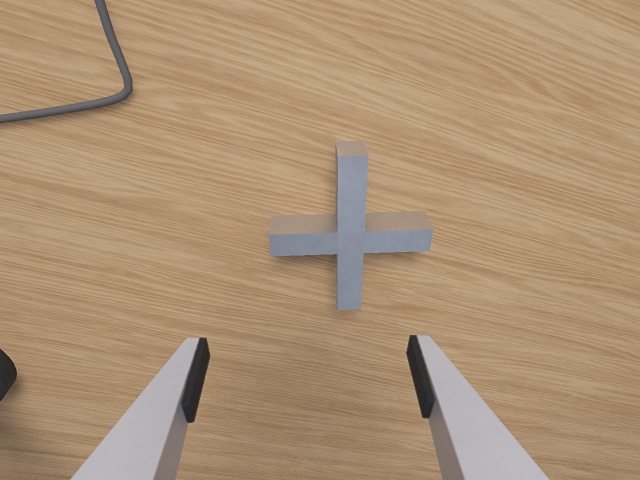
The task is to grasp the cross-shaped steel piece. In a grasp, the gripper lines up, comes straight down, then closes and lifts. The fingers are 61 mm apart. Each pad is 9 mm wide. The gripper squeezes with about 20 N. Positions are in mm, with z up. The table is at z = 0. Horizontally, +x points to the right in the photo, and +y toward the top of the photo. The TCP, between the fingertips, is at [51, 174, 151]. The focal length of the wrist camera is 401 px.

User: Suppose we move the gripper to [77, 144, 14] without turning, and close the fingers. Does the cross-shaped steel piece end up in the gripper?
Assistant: Yes

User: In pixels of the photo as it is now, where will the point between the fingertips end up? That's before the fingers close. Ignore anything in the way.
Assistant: [350, 205]
